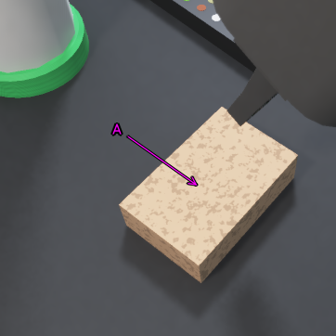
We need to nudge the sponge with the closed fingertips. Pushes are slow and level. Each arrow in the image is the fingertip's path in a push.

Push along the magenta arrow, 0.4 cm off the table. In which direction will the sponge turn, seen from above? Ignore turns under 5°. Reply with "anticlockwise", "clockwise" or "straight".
straight
